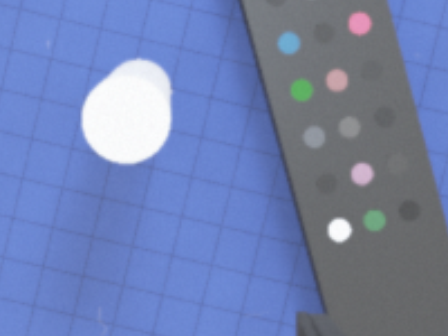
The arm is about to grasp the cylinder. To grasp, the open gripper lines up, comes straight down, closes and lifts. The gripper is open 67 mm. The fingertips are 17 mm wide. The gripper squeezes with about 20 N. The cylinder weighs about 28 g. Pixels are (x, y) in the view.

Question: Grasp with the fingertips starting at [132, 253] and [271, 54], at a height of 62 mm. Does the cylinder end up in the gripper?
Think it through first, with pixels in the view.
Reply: Way in: clear.
Between the pads: nothing. They close 4 mm to the side of it.
Answer: No.
